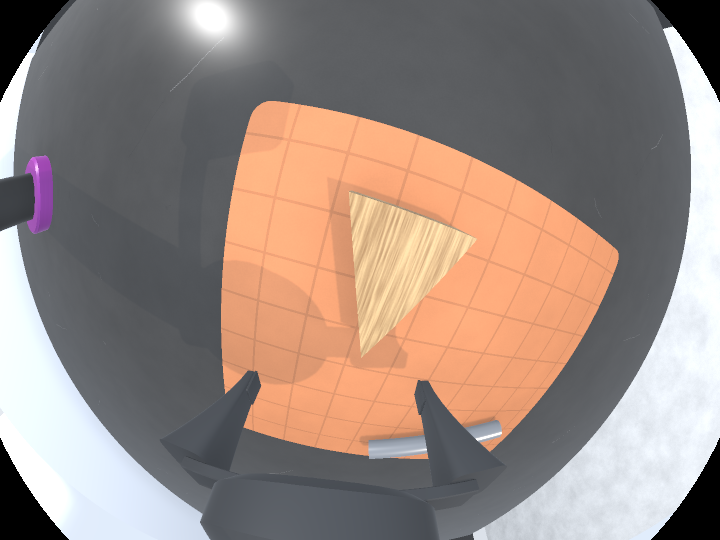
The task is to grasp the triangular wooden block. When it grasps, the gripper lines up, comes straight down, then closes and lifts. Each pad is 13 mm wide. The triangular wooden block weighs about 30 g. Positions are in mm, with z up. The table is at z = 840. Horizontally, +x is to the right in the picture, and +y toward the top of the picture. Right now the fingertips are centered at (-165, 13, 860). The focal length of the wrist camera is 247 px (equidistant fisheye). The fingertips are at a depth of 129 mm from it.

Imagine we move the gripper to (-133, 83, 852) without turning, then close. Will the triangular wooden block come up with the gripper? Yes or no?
Yes
